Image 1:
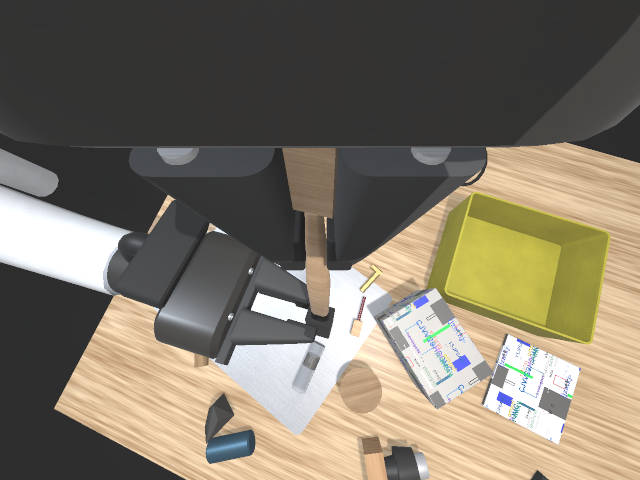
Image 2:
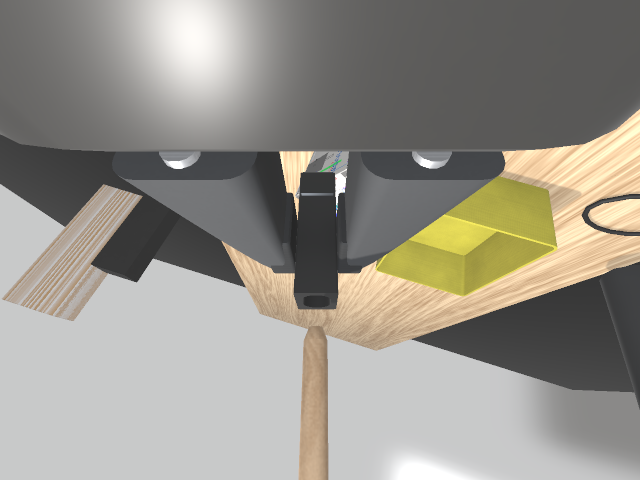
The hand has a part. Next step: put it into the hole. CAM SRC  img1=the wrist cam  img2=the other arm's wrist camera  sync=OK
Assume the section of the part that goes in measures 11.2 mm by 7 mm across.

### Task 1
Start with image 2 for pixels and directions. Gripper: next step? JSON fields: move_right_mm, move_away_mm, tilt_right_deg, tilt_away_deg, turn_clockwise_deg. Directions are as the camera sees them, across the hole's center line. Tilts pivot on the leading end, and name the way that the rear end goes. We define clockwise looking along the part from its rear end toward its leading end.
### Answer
{"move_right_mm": 0.1, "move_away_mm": 0.0, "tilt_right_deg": 0, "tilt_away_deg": 0, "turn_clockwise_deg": 0}

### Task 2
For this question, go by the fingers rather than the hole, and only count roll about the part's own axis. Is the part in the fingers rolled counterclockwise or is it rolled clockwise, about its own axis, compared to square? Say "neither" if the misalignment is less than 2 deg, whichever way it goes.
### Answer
Clockwise
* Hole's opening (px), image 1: [320, 314]
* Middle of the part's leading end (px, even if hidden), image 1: [319, 311]
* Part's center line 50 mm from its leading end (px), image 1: [318, 284]
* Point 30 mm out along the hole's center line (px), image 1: [319, 301]
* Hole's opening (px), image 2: [316, 301]
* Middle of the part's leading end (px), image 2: [315, 328]
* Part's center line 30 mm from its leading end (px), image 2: [314, 452]
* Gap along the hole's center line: 8.3 mm
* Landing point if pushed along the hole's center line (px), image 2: [316, 301]
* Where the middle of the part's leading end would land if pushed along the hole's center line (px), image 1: [320, 314]
